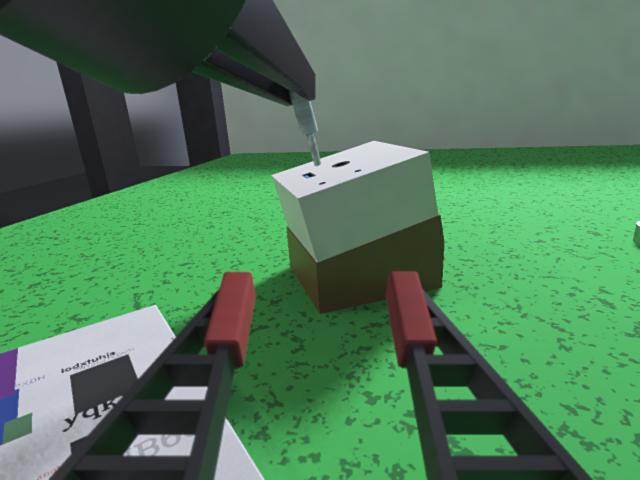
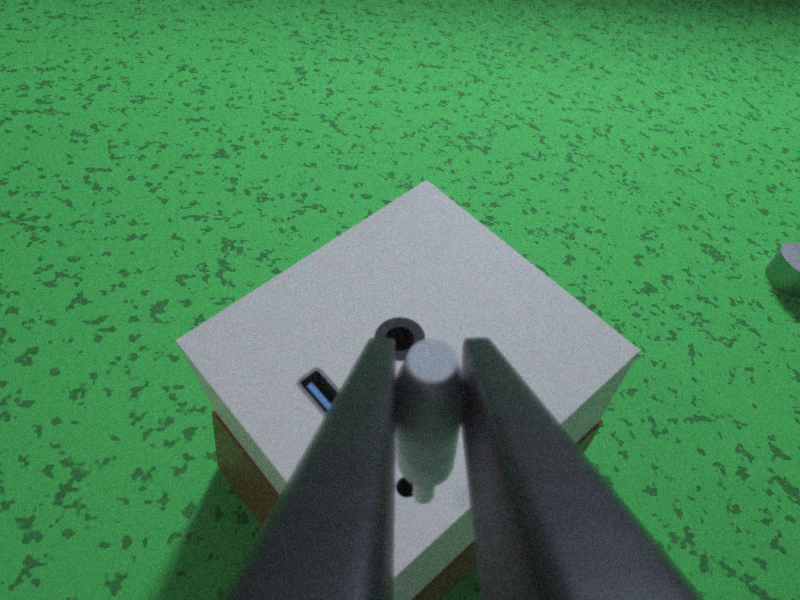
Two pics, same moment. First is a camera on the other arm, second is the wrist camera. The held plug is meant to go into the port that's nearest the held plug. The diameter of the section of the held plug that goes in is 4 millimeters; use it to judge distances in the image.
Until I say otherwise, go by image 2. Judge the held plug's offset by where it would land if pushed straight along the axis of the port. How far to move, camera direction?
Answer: 5.3 mm away from the camera.
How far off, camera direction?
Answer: 5.3 mm too close to the camera.
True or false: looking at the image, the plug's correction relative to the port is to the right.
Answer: False
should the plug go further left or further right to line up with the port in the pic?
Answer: further left
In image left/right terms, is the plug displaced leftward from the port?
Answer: No
